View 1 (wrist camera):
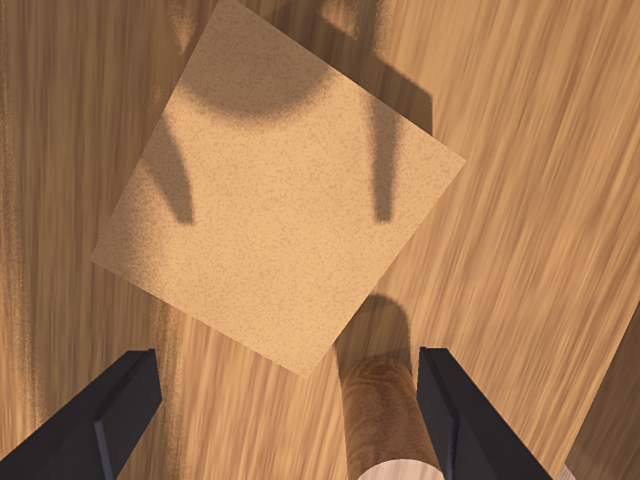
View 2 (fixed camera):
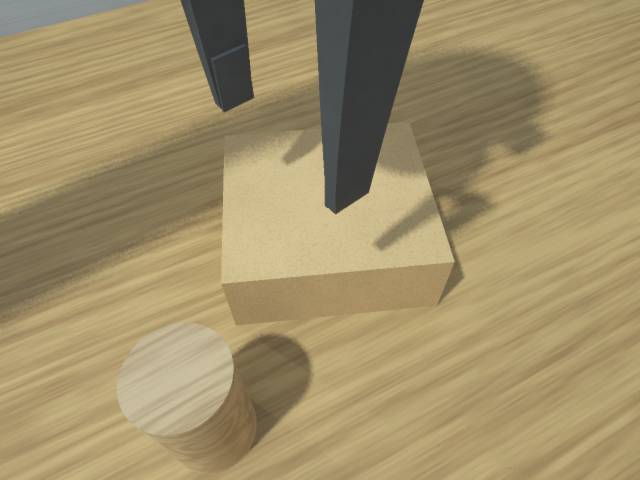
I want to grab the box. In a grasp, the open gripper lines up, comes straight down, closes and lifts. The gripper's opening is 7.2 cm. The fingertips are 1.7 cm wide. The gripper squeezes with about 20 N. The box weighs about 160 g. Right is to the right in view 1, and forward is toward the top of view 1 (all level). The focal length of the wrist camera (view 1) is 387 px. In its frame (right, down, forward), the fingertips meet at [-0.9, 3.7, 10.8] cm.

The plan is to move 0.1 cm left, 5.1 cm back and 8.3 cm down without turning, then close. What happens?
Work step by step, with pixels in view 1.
Open fingertips: [233, 361] and [371, 360]
Their height above the table: 2.7 cm
Way in: clear.
The fingers overlap it by 2.1 cm from their tips.
They meet a corner or a slope.
That's too steep for friction to hold.
Answer: It slips out as the fingers close.
